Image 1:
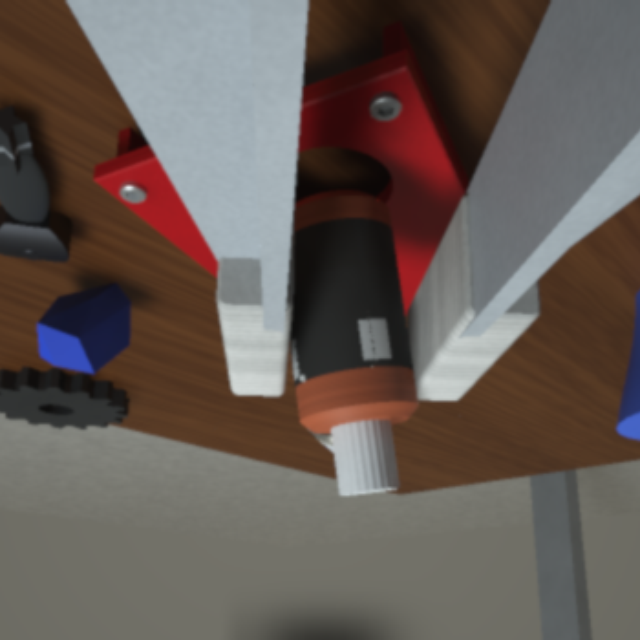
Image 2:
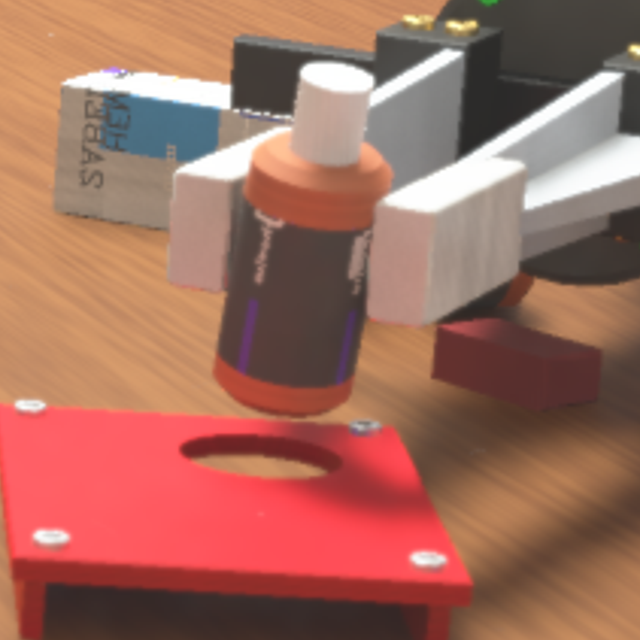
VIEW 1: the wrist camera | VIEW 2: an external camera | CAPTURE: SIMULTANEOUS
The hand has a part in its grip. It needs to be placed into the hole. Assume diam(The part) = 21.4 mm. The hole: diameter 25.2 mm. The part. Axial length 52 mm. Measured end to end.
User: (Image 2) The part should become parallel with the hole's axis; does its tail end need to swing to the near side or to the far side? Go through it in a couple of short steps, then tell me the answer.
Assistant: If it were straight, the part would be seen about 76° from end-on
It's seen about 65° from end-on
Its tail end leans 76 - 65 = 11° to the near side, so its leading end points to the far side
Answer: Far side
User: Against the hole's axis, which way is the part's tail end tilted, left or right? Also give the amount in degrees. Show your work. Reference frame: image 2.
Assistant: Leading end at [279, 392]
50 mm back along its center line: [335, 90]
If it were straight, that would be at [309, 70]
The difference has a component of 27.4 px right
At about 6.77 px/mm, that's 27.4 / 6.77 = 4.0 mm
Its tail end leans asin(4.0 / 50) = 5° that way, so its leading end points left
Answer: Right, 5°
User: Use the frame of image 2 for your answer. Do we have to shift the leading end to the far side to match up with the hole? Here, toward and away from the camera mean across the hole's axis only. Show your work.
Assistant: Image 2: leading end at [279, 392], hole at [260, 455]
Image 1: leading end at [330, 213], hole at [328, 189]
Let g be the gap along the axis, d the offset away from image 2's camera, and s the offset to the right in image 2
s ≈ 2.0 mm
In image 2 it looks 9.8 mm out along the axis: 0.97 g + 0.26 d = 9.8
In image 1 it looks 4.1 mm out along the axis: 0.82 g - 0.55 d - 0.17 s = 4.1
Solving: g = 8.8 mm, d = 5.0 mm
Answer: No
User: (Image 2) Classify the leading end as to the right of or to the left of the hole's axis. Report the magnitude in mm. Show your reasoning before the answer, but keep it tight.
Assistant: Leading end at [279, 392], hole at [260, 455]
Gap along the axis ≈ 8.8 mm
Pushed straight in, it lands at [274, 448]
Its miss has a component of 13.4 px right
Scale that way ≈ 6.57 px/mm
Offset = 13.4 / 6.57 = 2.0 mm
Answer: Right, 2.0 mm
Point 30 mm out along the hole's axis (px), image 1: [328, 330]
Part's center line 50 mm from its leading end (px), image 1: [368, 480]
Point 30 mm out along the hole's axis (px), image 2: [277, 264]
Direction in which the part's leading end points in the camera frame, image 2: [-0.10, 0.89, 0.45]
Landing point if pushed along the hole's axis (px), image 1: [331, 172]
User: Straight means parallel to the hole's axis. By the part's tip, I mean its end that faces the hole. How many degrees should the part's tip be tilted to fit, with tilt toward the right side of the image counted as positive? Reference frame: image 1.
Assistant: 8°
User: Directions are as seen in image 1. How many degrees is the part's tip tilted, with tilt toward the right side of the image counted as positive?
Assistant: -8°
